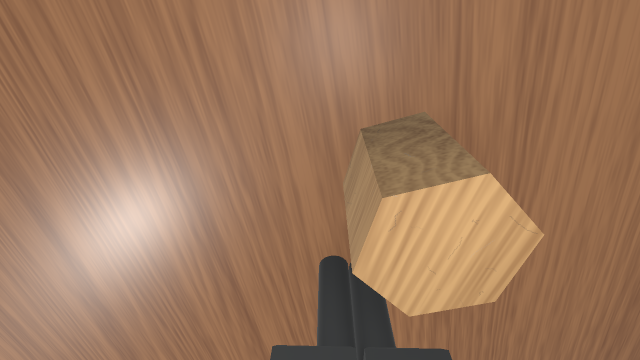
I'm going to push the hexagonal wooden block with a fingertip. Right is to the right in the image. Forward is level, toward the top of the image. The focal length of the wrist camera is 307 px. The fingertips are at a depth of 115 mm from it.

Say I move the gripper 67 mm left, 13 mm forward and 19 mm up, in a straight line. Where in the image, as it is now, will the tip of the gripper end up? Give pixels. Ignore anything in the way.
(132, 285)

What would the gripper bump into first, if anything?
Nothing

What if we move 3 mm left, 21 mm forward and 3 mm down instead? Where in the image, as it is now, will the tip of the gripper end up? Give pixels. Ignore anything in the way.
(340, 225)

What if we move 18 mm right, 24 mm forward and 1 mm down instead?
(404, 222)

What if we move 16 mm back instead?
(346, 304)
